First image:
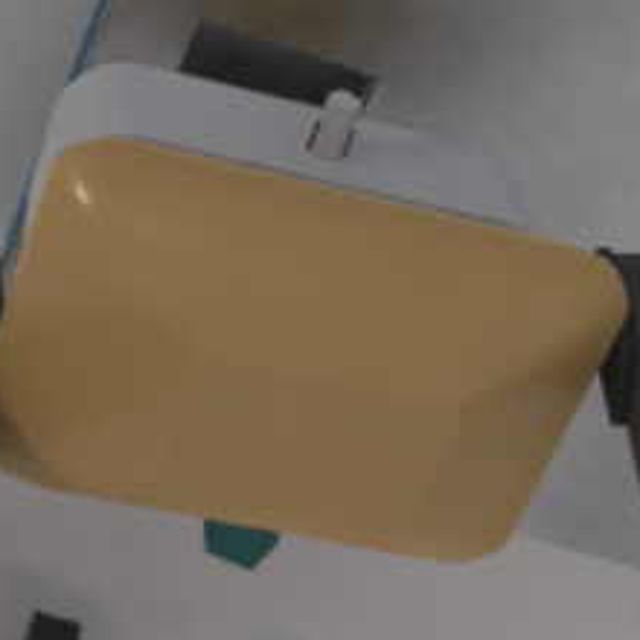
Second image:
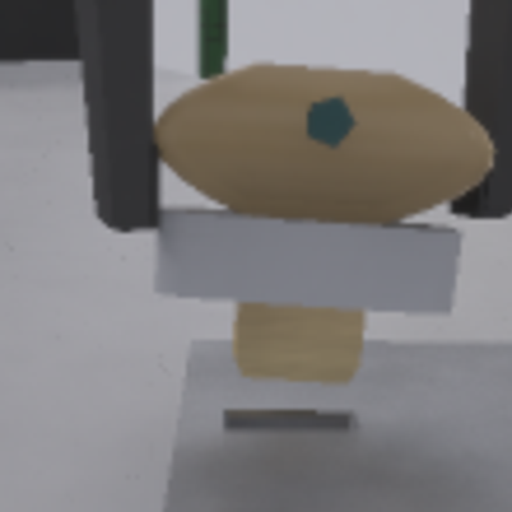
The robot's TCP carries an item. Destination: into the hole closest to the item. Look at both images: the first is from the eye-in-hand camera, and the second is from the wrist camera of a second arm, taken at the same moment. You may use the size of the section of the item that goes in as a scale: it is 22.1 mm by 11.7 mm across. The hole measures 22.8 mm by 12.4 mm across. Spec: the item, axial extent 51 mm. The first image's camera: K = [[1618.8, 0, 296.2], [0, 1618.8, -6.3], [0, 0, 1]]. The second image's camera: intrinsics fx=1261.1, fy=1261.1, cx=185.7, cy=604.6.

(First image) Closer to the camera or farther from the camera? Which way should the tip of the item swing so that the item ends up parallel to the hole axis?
closer

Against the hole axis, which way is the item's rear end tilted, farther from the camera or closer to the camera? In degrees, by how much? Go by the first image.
closer, 2°

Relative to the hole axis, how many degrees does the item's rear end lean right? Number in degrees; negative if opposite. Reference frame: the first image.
5

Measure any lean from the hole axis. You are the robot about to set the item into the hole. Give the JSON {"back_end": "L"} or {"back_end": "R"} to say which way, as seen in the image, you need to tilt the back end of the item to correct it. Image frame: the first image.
{"back_end": "L"}

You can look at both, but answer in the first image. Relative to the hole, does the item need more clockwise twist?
Yes.

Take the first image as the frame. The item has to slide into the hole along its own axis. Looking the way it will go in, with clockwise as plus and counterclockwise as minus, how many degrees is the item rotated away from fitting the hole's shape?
-3°

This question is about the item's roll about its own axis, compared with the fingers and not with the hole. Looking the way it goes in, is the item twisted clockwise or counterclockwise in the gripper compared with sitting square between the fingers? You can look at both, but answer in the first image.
It's twisted clockwise in the gripper.

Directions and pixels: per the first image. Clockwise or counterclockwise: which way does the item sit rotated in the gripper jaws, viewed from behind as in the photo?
Clockwise
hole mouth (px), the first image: [271, 95]
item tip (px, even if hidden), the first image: [270, 134]
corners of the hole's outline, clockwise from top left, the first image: [198, 23], [380, 83], [341, 163], [163, 106]
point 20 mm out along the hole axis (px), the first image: [269, 196]
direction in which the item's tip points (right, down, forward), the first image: [-0.08, -0.46, 0.88]
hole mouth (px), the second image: [290, 420]
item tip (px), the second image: [292, 376]
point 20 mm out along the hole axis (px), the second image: [295, 309]
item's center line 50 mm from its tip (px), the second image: [321, 78]
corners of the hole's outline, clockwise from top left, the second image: [228, 410], [350, 412], [356, 429], [228, 428]
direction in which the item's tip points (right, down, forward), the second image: [-0.07, 0.94, 0.34]
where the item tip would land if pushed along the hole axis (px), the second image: [290, 420]
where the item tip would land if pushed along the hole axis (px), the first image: [271, 96]

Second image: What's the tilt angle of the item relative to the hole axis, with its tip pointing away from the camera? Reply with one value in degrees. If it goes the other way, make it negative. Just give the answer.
-4
